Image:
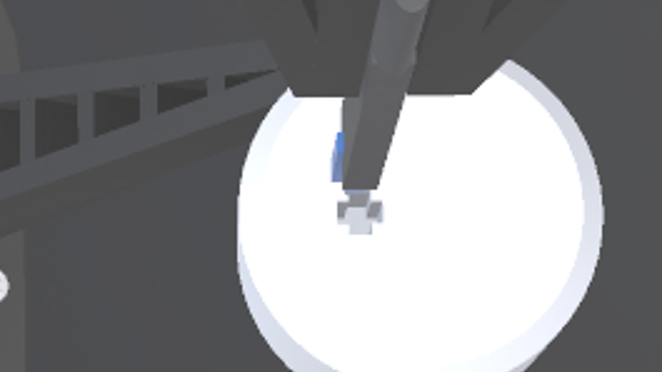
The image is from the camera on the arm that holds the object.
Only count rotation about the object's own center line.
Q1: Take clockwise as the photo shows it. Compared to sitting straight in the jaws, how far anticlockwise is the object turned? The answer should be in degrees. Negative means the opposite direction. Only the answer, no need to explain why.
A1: 0.0
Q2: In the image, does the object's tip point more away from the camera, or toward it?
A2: away
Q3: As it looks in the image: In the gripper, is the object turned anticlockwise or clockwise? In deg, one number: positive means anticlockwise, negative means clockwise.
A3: 0.0
